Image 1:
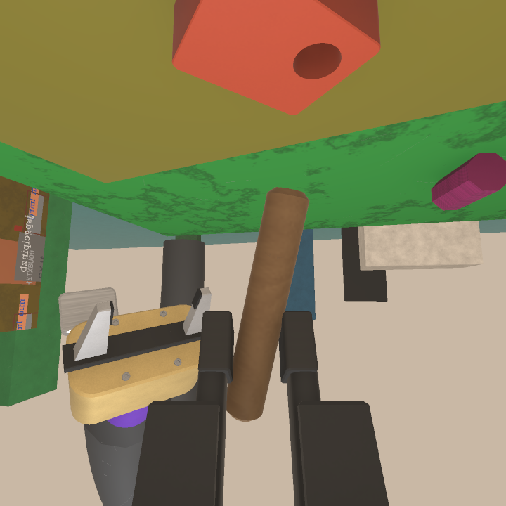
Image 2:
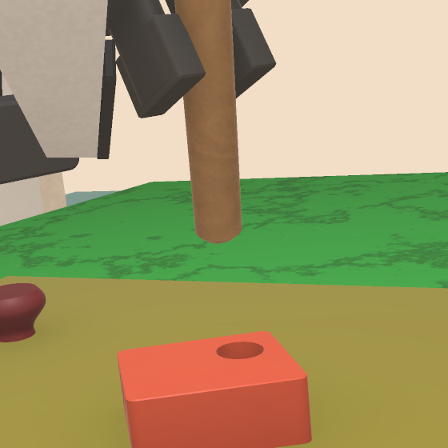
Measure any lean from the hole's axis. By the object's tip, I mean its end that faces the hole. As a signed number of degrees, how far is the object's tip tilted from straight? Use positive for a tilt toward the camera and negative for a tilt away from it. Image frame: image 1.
+12°

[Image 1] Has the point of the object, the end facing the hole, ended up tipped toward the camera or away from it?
Toward the camera

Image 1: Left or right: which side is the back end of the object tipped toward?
Left

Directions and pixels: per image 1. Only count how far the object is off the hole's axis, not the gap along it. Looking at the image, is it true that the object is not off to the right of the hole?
Yes

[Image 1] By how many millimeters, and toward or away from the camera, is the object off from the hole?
3.2 mm away from the camera.

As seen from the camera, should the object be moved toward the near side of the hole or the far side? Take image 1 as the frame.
near
